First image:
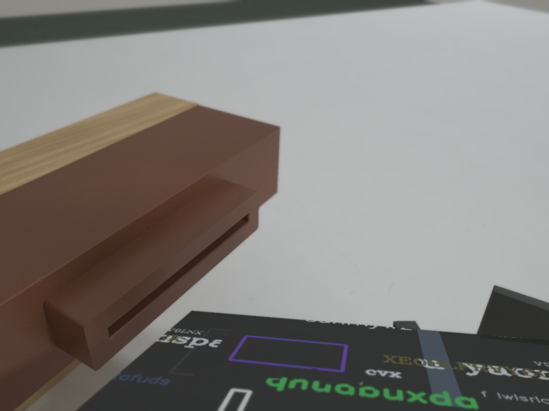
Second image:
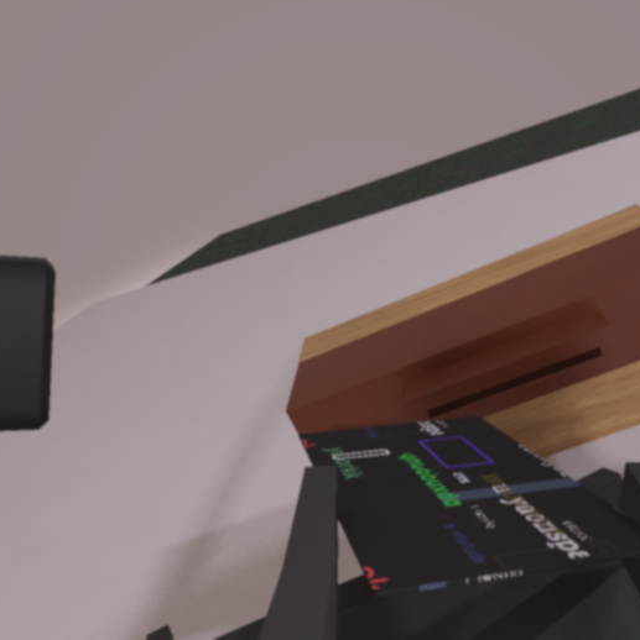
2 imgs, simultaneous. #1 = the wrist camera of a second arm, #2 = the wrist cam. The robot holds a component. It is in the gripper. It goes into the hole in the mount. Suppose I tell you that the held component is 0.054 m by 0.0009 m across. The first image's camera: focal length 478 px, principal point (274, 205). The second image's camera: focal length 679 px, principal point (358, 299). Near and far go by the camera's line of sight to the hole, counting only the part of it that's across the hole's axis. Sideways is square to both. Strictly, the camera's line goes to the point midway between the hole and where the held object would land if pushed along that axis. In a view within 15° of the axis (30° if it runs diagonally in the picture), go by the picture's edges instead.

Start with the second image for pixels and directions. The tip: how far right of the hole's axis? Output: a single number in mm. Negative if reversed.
-37.7
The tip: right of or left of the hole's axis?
Left
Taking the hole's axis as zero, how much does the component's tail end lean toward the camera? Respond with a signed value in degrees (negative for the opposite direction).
11.1
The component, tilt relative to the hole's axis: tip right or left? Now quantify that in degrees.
Left, 18.0°
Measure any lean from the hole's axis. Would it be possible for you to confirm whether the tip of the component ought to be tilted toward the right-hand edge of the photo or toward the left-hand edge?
It ought to be tilted toward the right-hand edge.
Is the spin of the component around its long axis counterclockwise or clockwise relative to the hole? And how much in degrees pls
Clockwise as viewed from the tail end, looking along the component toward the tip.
Clockwise, 23.9°
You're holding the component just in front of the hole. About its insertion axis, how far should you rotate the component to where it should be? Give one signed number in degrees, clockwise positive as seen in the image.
-23.9°
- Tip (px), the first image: (135, 359)
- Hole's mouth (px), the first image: (190, 266)
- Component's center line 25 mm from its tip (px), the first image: (268, 374)
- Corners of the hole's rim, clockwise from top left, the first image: (108, 328), (248, 214), (248, 222), (110, 337)
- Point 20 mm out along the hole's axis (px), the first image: (253, 294)
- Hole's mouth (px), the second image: (512, 384)
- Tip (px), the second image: (391, 426)
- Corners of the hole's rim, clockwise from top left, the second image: (426, 411), (599, 347), (602, 356), (430, 419)
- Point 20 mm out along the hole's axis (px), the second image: (524, 417)
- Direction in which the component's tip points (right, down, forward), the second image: [-0.23, -0.10, 0.97]
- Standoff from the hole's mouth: 17.8 mm
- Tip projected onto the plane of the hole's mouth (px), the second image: (390, 396)
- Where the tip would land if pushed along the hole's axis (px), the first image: (70, 320)
